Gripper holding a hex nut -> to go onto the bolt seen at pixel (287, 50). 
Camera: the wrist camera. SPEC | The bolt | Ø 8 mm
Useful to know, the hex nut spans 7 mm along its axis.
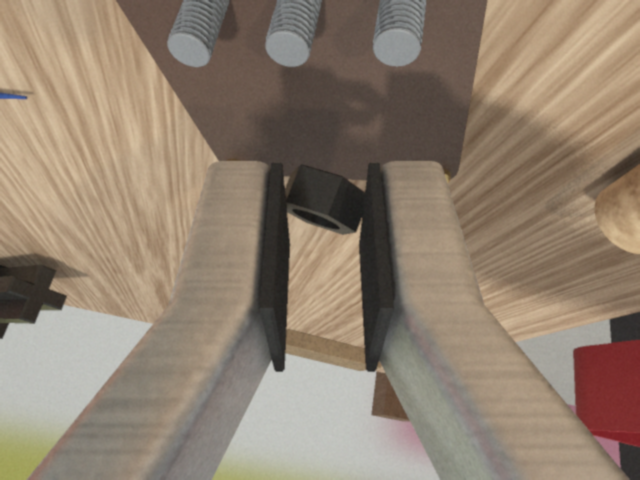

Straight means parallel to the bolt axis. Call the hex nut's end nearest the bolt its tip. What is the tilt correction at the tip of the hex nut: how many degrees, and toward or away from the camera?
16.1° away from the camera
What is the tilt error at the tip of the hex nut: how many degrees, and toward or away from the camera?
16.1° toward the camera
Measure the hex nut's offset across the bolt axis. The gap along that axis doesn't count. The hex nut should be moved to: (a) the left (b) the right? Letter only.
a
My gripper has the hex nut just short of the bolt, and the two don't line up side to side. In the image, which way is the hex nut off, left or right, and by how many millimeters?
Right, 12.0 mm
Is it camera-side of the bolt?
No.
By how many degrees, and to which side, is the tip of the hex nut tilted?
9.3° to the right
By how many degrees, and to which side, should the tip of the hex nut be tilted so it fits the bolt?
9.3° to the left
